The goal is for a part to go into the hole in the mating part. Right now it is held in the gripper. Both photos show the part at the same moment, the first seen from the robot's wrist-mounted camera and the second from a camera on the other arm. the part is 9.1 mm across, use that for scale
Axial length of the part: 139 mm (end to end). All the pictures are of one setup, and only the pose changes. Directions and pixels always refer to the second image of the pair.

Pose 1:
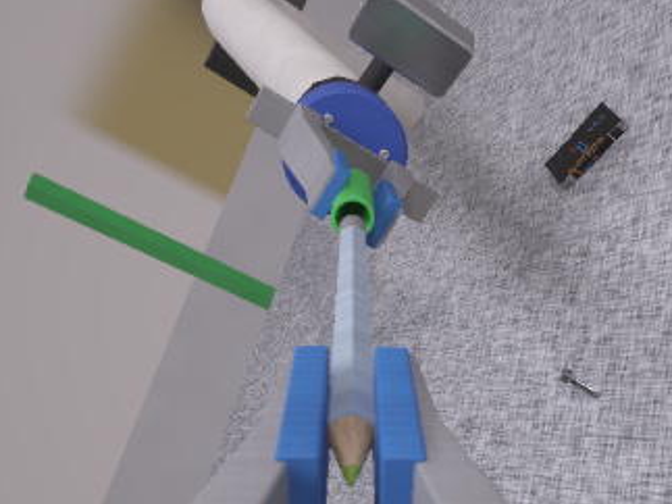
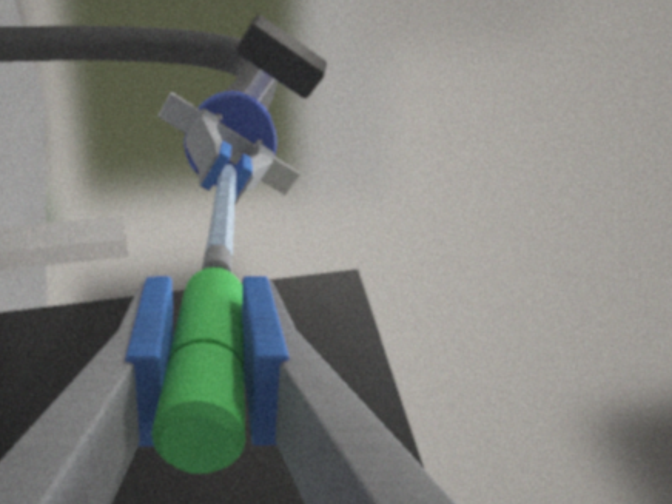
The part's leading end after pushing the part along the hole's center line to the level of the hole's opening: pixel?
(214, 293)
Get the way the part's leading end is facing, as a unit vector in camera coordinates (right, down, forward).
[-0.05, 0.38, -0.92]

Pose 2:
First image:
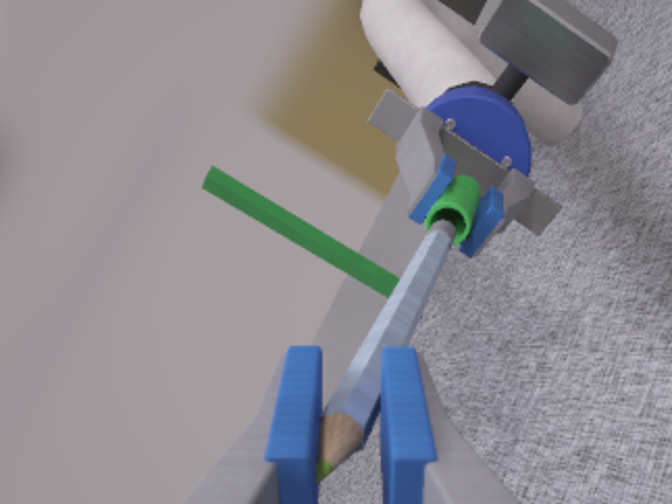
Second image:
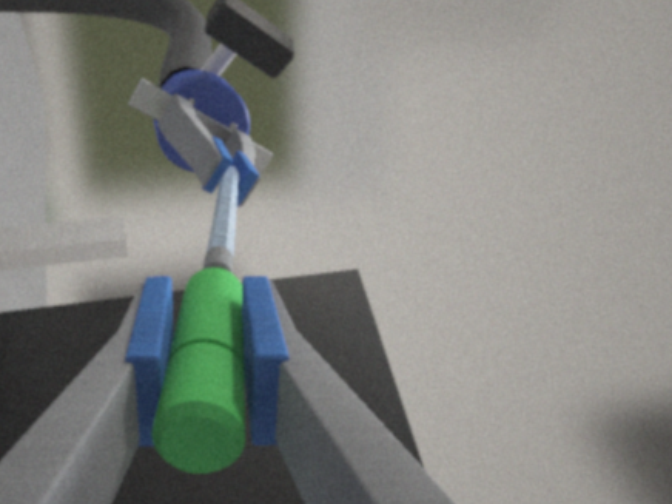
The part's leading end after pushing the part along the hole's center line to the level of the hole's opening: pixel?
(215, 293)
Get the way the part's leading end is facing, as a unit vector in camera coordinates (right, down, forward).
[-0.06, 0.37, -0.93]

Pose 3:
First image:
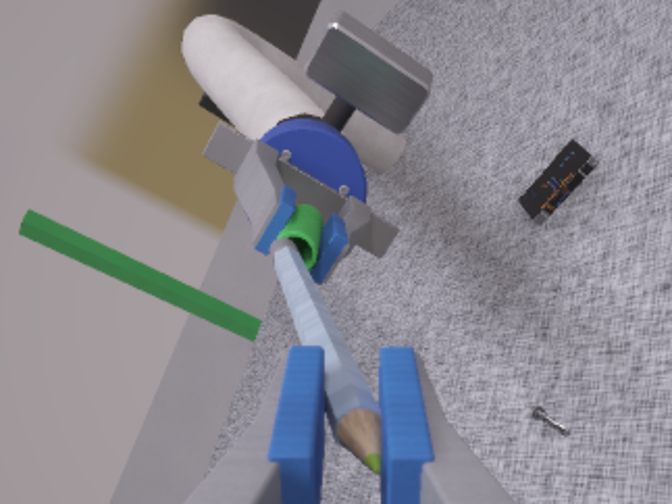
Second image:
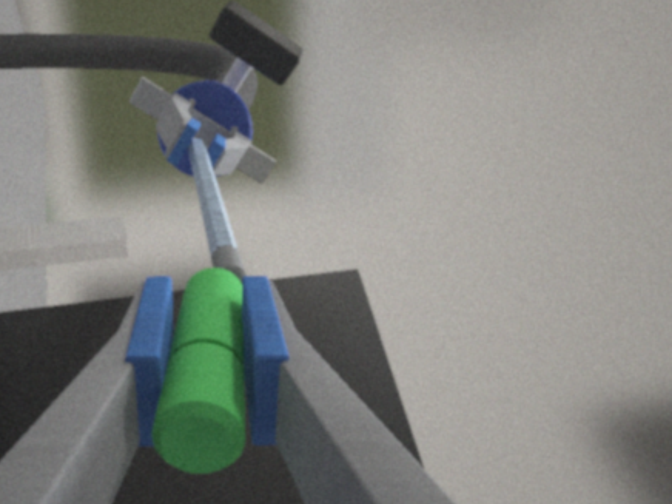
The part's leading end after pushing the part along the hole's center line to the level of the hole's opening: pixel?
(231, 291)
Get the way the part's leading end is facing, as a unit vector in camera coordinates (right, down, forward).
[0.11, 0.48, -0.87]

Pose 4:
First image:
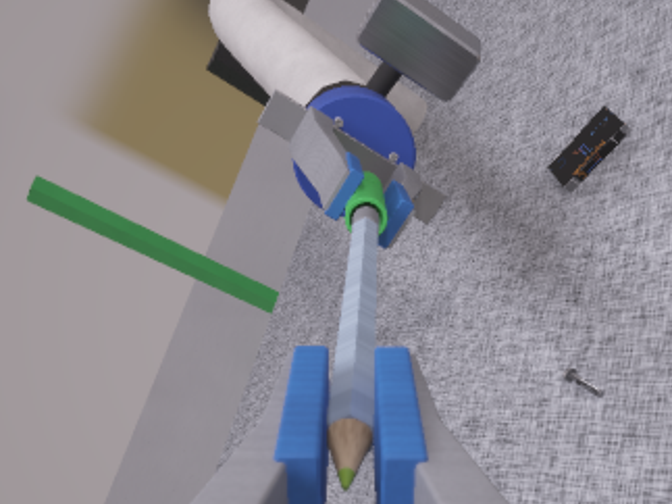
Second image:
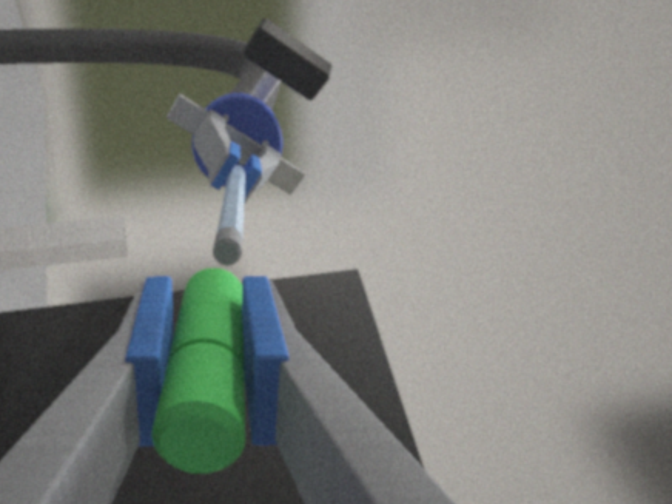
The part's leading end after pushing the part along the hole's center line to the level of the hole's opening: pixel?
(225, 280)
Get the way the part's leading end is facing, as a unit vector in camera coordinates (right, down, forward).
[-0.07, 0.33, -0.94]

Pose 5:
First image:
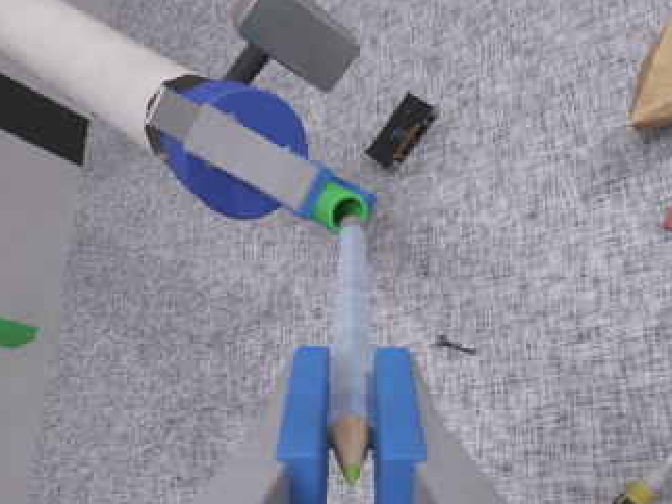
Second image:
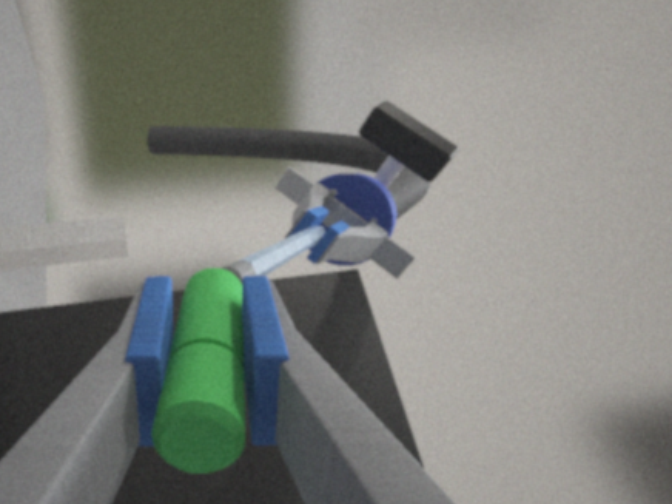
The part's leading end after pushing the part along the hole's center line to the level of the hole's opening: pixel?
(226, 303)
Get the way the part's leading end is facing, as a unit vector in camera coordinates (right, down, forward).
[-0.41, 0.13, -0.90]
